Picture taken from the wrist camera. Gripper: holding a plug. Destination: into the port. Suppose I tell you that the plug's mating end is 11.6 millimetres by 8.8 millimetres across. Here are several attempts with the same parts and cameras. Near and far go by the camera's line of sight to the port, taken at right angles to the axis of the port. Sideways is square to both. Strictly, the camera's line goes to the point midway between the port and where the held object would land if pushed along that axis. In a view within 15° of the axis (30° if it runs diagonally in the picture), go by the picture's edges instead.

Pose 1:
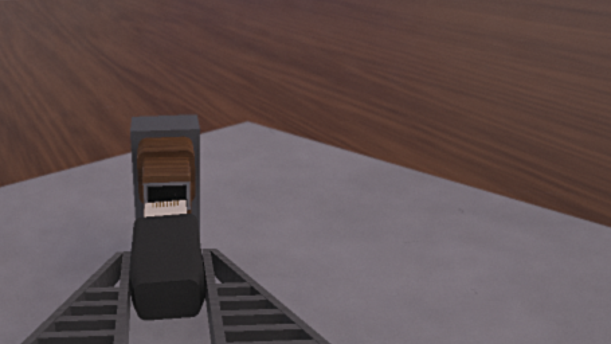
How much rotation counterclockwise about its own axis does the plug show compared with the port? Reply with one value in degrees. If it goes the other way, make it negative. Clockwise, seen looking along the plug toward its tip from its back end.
3.0
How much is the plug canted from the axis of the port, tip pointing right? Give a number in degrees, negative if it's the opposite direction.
0.3
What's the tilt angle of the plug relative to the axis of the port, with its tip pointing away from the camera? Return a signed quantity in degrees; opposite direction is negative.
0.3
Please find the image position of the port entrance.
[167, 196]
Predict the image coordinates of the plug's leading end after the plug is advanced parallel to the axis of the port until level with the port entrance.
[165, 192]

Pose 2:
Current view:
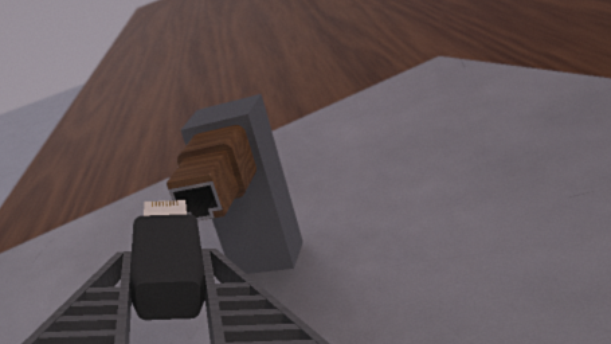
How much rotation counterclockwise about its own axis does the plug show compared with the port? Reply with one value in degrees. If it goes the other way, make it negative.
-18.3
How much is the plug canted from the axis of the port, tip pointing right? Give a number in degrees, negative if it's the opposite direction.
-14.4
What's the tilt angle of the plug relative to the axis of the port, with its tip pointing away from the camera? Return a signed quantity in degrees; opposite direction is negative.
16.3
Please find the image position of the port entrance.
[195, 199]
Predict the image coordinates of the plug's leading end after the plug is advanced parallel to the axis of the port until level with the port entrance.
[174, 197]

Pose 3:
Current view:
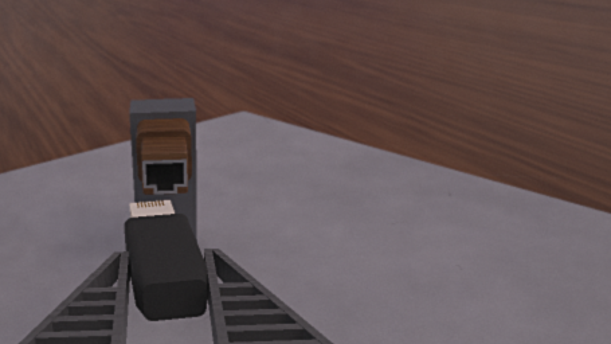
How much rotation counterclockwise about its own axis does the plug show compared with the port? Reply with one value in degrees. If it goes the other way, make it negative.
0.0
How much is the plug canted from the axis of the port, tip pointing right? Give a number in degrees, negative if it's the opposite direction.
-6.8
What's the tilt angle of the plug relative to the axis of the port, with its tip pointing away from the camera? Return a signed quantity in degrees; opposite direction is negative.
0.1
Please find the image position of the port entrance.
[164, 173]
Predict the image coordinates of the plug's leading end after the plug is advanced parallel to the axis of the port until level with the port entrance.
[150, 176]

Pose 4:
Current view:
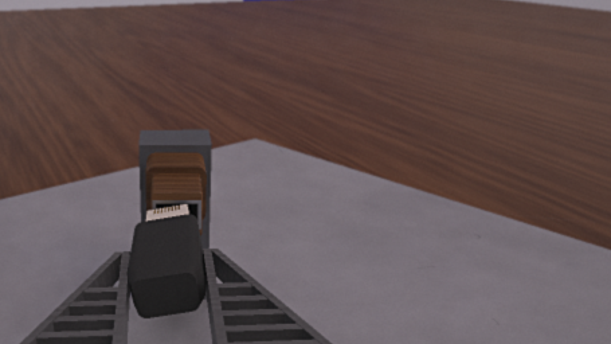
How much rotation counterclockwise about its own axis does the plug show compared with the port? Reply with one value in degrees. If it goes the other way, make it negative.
10.1
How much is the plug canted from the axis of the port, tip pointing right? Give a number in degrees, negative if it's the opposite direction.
1.1
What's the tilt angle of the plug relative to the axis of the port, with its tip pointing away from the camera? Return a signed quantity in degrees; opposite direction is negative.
2.4
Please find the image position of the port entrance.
[176, 215]
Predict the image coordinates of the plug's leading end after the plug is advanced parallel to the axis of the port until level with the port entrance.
[169, 214]
